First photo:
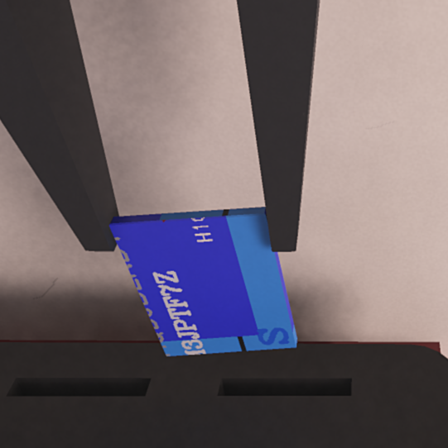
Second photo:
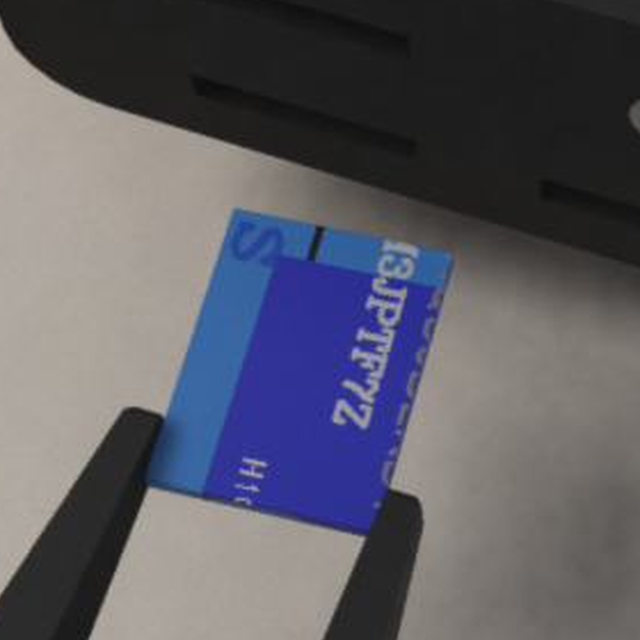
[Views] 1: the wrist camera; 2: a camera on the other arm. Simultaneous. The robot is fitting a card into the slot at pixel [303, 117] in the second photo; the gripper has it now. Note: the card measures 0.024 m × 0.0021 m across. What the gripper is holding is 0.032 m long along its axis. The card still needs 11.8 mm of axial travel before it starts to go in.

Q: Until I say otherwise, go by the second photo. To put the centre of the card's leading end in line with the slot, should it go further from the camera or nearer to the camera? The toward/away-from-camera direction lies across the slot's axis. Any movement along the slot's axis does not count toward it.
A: further

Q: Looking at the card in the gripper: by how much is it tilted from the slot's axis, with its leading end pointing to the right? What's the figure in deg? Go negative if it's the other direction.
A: -5

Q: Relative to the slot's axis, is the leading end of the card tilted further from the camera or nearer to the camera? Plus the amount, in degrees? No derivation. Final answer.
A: 1 deg further

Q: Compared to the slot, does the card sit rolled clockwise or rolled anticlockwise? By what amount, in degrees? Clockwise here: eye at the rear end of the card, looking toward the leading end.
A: 1 deg anticlockwise

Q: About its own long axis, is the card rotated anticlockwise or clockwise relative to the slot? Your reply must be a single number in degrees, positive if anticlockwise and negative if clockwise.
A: 1
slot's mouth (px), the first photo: [285, 387]
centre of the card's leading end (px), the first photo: [232, 348]
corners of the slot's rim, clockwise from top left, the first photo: [221, 378], [351, 378], [351, 396], [217, 396]
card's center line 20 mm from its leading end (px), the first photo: [207, 270]
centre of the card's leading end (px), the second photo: [343, 234]
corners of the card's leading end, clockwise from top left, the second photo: [233, 207], [453, 252], [454, 261], [236, 216]
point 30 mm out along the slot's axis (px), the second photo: [198, 356]
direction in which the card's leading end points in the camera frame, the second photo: [0.26, -0.91, 0.33]
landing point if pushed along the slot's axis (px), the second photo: [382, 141]
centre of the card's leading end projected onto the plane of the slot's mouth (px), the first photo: [239, 386]

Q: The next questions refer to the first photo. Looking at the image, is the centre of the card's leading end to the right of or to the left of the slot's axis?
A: left

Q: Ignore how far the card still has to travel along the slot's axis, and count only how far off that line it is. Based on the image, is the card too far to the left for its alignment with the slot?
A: Yes
